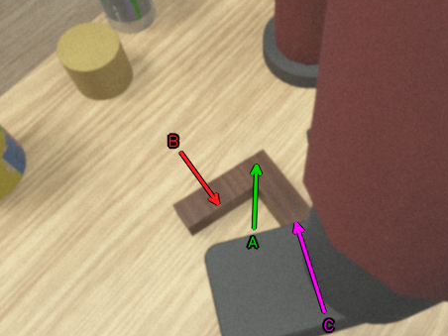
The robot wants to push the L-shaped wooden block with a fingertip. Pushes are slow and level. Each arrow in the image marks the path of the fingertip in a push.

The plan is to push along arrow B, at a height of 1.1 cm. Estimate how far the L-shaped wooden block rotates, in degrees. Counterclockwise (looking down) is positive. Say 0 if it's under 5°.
11
